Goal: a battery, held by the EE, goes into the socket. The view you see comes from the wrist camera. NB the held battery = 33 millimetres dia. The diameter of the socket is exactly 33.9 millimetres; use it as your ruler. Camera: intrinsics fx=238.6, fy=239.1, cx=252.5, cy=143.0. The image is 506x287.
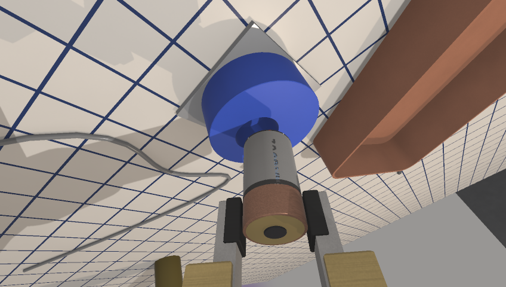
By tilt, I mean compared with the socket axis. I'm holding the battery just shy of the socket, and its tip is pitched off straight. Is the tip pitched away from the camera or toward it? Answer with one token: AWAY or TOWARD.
AWAY

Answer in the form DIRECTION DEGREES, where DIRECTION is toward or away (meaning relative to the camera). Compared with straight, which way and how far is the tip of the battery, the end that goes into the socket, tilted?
away 14

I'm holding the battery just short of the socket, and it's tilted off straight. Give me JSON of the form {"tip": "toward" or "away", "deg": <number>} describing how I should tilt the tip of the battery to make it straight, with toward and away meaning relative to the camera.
{"tip": "toward", "deg": 14}

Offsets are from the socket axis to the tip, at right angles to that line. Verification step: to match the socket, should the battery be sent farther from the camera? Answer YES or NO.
YES

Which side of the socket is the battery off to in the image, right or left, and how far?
Right, 3 mm

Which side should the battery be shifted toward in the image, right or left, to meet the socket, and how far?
Left, 3 mm

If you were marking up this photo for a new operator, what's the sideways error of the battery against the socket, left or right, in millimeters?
Right, 3 mm

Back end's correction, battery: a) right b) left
a

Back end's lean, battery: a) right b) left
b

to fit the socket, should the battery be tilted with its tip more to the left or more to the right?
left
